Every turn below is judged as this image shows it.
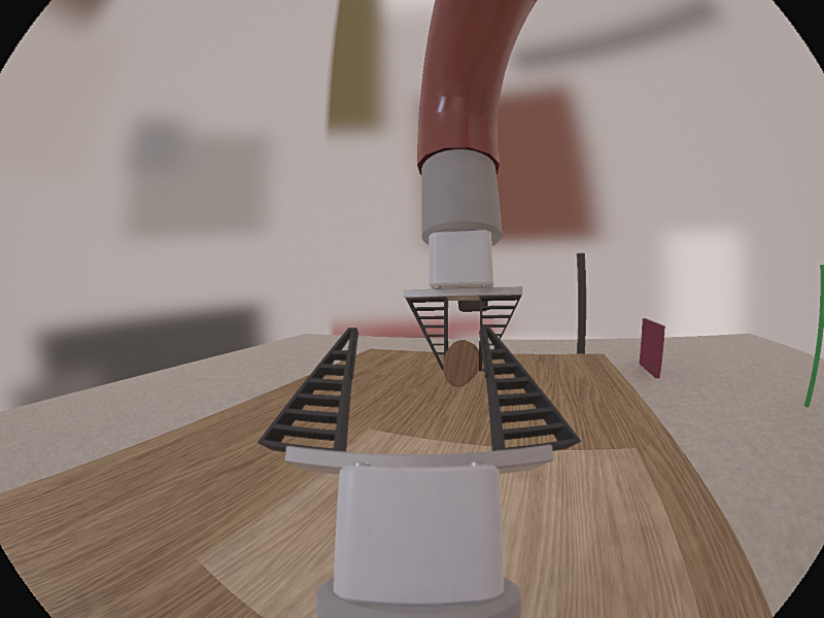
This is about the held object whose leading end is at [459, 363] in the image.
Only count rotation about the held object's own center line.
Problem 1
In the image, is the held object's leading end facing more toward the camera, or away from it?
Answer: toward
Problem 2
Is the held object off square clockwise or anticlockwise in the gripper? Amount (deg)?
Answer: 9 degrees clockwise
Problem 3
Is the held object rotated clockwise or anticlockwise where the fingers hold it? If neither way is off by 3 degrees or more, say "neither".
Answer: clockwise
